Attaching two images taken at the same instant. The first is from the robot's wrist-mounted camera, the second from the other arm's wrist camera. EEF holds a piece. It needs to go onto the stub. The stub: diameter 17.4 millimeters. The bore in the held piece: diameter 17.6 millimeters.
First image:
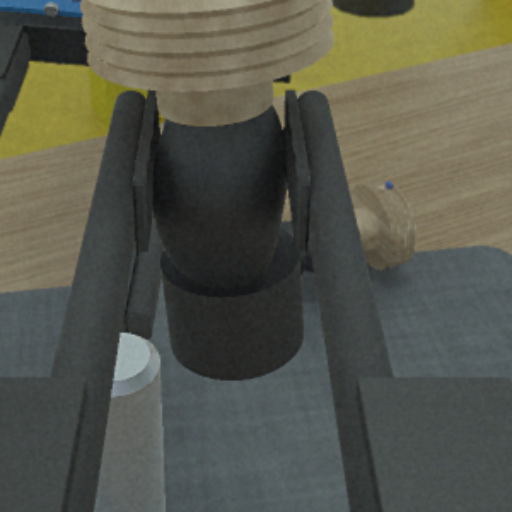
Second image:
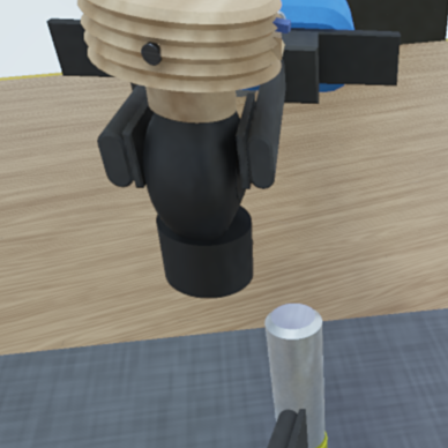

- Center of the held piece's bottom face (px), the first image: (236, 335)
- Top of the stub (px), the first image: (116, 355)
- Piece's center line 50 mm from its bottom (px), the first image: (214, 90)
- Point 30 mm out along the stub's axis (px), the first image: (108, 231)
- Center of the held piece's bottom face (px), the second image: (210, 272)
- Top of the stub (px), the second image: (293, 316)
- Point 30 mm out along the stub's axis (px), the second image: (287, 225)
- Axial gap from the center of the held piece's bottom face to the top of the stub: 11 mm
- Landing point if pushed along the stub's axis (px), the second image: (215, 303)
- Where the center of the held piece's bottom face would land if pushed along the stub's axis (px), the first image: (236, 381)
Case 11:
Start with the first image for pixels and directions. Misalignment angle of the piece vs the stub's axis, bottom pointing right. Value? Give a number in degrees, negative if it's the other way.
+4
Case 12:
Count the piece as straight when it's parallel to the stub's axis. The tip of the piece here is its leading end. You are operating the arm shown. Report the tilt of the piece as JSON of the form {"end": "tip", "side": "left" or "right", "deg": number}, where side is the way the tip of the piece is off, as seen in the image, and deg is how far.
{"end": "tip", "side": "right", "deg": 4}
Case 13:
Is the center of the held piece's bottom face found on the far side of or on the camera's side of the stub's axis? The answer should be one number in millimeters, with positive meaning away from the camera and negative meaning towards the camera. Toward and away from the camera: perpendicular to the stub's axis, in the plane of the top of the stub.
-8
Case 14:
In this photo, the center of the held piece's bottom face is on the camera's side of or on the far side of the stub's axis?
Camera's side
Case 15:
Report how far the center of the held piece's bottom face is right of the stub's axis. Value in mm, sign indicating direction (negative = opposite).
+23
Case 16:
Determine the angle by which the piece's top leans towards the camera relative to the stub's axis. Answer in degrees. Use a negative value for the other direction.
-4
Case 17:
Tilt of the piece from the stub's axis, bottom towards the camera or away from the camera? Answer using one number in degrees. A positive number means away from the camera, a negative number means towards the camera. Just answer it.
-4
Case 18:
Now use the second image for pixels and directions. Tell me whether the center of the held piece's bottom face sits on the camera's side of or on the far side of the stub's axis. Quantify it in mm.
Far side, 10 mm
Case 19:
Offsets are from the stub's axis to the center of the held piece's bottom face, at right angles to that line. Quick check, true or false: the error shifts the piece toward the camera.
False
